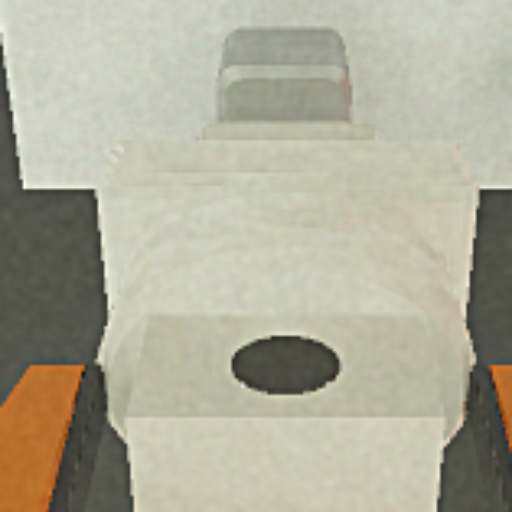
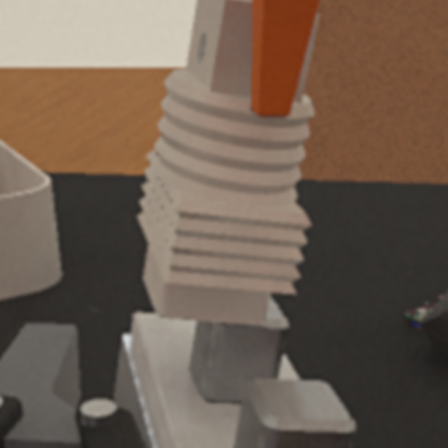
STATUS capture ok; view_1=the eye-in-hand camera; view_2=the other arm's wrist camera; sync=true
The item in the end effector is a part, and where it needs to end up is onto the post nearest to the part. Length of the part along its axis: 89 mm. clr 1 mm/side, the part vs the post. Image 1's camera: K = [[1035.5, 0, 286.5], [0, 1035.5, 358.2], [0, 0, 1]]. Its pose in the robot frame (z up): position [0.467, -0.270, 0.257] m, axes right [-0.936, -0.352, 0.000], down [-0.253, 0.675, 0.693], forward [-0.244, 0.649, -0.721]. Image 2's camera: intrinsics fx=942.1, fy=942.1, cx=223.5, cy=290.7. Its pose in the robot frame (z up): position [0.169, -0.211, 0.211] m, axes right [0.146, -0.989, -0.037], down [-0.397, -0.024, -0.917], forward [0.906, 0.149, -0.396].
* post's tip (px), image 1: [284, 134]
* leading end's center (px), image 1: [288, 205]
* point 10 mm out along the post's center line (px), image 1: [283, 154]
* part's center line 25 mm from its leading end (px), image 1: [287, 264]
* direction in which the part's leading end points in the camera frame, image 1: [0.00, -0.52, 0.85]
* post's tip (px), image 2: [245, 304]
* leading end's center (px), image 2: [202, 300]
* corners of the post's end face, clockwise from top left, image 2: [206, 289], [268, 293], [285, 319], [219, 315]
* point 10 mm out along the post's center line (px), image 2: [250, 274]
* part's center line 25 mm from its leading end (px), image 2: [216, 222]
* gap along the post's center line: 0.4 mm
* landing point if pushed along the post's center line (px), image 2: [201, 302]
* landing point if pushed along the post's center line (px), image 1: [288, 204]
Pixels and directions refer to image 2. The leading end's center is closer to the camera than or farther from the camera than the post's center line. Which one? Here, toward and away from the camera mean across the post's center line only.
closer
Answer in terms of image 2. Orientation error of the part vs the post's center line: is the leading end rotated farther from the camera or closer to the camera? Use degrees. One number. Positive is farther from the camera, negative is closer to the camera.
0
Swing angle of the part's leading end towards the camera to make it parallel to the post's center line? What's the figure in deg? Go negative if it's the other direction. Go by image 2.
0
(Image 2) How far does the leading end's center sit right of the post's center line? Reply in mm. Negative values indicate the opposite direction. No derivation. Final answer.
-13.1
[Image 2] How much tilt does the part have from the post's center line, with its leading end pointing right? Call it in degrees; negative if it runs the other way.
-1
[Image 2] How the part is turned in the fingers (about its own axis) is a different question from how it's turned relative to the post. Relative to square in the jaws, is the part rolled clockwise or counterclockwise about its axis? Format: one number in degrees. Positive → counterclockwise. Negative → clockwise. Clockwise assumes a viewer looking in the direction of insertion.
0
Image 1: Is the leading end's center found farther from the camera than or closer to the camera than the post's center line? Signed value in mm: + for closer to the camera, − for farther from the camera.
-13.9
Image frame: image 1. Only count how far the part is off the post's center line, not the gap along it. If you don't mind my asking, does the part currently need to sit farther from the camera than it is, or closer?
closer
